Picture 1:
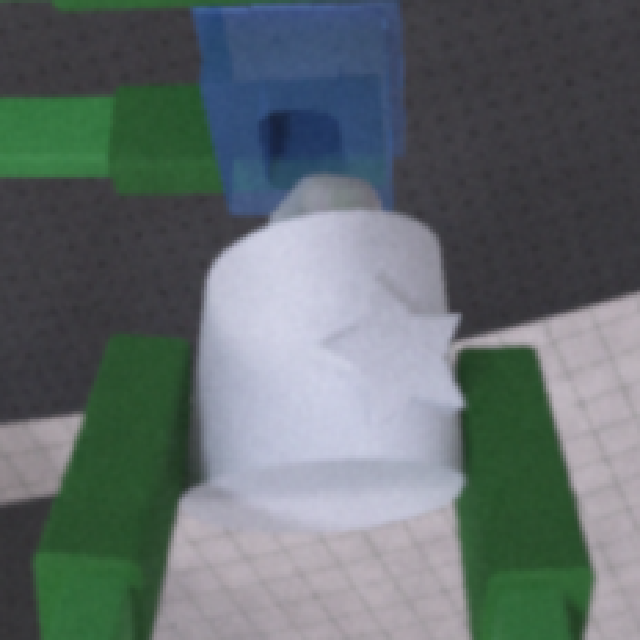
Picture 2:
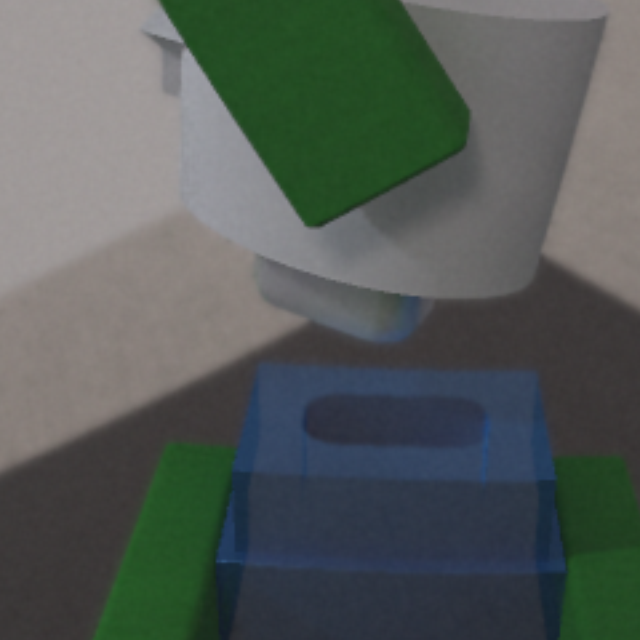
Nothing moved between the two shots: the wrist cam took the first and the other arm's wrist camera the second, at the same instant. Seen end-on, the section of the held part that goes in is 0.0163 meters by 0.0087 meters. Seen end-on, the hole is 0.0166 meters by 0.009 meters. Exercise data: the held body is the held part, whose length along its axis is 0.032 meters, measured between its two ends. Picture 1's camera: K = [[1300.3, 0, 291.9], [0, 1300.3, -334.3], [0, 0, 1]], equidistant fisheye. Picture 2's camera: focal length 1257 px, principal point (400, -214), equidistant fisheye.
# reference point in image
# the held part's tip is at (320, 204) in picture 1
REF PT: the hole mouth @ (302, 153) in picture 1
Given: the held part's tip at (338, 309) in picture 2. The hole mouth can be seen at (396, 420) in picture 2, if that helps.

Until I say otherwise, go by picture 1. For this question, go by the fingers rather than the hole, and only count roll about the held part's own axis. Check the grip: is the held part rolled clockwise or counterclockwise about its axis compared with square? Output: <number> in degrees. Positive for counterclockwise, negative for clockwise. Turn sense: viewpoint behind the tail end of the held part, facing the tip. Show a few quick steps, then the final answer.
Across its tip, its midline runs from (285, 198) to (354, 209)
Square in the fingers, that would run from (283, 203) to (357, 204)
So it's rolled about 20° clockwise
So: -20
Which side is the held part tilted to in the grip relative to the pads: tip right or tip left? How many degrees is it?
Left, 1 degree
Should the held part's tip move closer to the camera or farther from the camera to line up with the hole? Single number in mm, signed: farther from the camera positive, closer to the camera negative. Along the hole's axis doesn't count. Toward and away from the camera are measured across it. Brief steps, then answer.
Picture 1: tip at (320, 204), hole at (302, 153)
Picture 2: tip at (338, 309), hole at (396, 420)
Let g be the gap along the axis, d the offset away from picture 1's camera, and s the offset to the right in picture 1
s ≈ 2.1 mm
In picture 1 it looks 5.3 mm out along the axis: 0.83 g + 0.55 d = 5.3
In picture 2 it looks -5.4 mm across the axis (right is positive): 1.0 d + 0.09 s = -5.4
Solving: g = 10.1 mm, d = -5.6 mm
So: 5.6
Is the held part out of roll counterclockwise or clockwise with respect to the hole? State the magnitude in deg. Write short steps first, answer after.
Across its tip, its midline runs from (285, 198) to (354, 209)
Matched to the hole, that would run from (283, 204) to (357, 203)
So it's rolled about 24° clockwise
So: Clockwise, 24 degrees
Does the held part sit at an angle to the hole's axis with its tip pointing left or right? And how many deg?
Left, 1 degree
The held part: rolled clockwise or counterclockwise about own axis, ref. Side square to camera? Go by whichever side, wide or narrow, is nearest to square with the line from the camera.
Clockwise
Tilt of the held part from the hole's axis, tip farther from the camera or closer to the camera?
Closer
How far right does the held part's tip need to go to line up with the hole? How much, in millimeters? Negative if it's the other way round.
-2.1
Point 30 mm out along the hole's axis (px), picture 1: (291, 398)
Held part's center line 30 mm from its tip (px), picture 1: (317, 483)
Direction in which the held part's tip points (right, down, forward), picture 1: [0.02, -0.66, 0.75]
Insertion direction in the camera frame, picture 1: [0.04, -0.57, 0.82]
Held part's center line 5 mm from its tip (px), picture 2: (346, 259)
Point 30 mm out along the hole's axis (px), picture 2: (405, 111)
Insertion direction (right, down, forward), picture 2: [-0.03, 1.00, 0.05]
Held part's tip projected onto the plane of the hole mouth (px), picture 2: (337, 403)
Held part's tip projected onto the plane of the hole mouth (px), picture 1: (322, 125)
